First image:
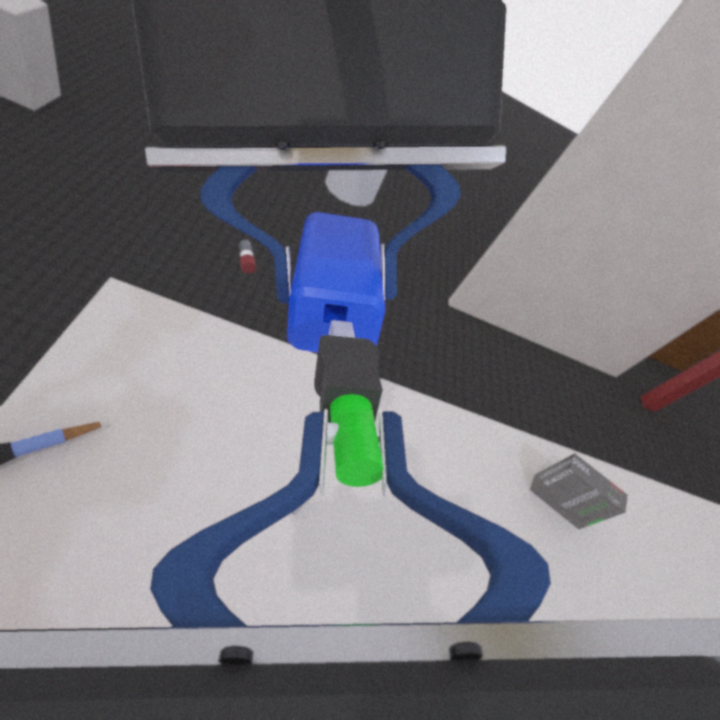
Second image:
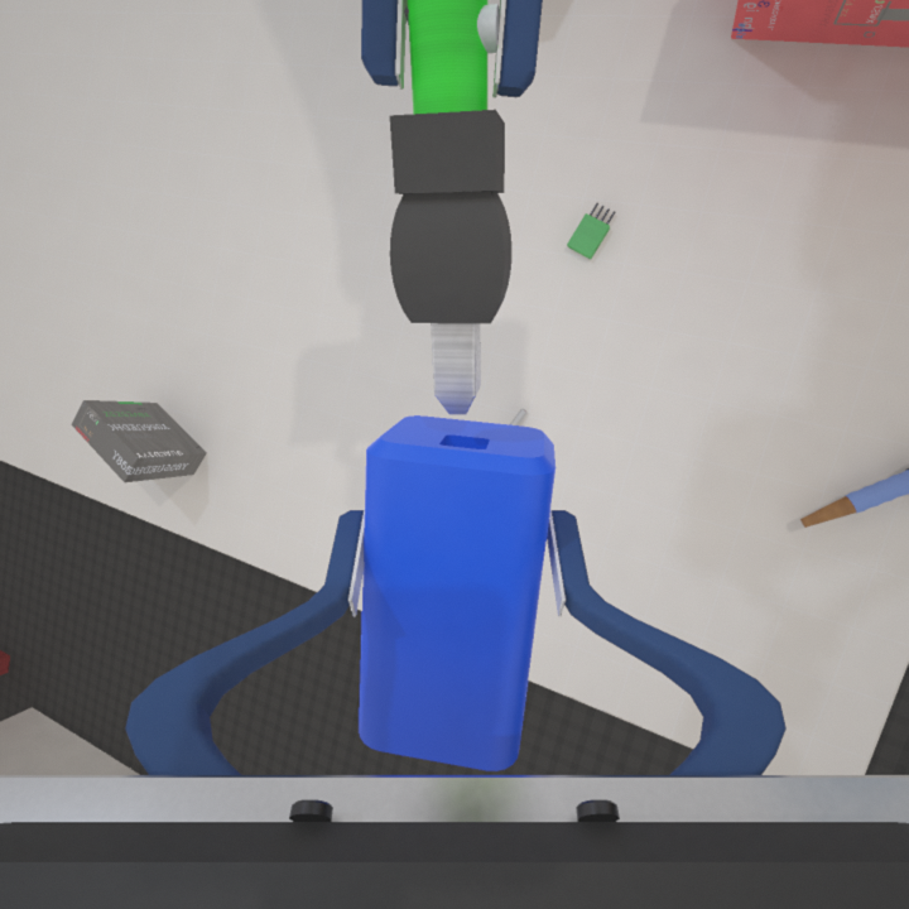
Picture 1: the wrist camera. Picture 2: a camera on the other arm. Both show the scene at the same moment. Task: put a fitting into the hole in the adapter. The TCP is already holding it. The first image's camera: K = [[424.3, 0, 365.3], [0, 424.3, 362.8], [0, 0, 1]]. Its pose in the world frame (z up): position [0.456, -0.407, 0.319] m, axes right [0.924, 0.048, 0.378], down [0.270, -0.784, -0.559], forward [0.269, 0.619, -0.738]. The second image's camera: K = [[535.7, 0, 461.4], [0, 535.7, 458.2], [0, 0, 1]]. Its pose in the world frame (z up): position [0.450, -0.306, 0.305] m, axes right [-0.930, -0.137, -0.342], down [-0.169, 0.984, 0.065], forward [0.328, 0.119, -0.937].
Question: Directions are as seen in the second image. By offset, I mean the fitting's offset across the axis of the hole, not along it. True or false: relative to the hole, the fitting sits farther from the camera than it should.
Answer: True
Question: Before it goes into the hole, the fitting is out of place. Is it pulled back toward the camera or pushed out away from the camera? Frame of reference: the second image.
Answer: Pushed out
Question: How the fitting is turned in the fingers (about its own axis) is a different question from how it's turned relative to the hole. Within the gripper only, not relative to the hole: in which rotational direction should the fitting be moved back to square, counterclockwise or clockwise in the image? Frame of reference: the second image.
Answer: Counterclockwise
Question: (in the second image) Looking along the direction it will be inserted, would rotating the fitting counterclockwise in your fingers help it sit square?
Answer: Yes
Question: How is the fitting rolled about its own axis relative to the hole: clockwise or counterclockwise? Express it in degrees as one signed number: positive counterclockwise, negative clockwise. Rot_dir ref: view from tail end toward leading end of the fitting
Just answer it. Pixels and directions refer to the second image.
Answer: -1
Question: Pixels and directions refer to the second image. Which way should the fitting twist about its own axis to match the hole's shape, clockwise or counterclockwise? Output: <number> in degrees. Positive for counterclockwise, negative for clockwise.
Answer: +1
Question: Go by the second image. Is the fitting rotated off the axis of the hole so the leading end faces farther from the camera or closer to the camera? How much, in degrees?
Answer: 9° farther
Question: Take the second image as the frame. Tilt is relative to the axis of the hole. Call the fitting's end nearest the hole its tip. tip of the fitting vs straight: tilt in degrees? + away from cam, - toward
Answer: +9°
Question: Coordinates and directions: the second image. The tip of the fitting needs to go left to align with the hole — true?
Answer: no
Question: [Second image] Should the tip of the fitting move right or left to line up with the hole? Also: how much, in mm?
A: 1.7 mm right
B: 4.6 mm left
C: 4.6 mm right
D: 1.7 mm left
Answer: A
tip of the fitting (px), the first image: (339, 325)
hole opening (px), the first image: (335, 314)
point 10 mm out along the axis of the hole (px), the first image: (334, 331)
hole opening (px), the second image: (465, 441)
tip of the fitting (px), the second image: (458, 411)
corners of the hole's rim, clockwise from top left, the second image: (446, 434), (490, 439), (485, 450), (438, 444)
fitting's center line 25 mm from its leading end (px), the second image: (454, 270)
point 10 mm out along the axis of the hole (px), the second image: (469, 389)
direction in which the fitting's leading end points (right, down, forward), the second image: [0.02, 0.91, 0.42]
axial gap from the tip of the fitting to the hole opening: 5.5 mm
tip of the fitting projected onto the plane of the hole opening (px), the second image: (456, 440)
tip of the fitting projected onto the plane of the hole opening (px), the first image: (339, 316)
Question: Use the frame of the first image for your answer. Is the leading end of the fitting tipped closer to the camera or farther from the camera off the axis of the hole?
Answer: farther
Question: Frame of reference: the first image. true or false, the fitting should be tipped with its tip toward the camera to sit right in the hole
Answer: true
